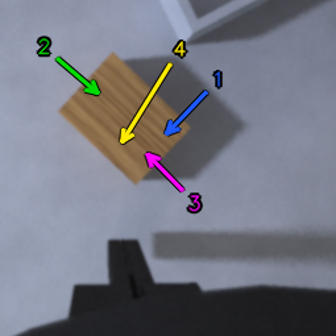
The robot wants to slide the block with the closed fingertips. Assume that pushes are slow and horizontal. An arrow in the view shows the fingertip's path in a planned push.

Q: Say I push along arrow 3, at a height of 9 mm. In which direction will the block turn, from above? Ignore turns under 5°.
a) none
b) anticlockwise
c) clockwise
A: a
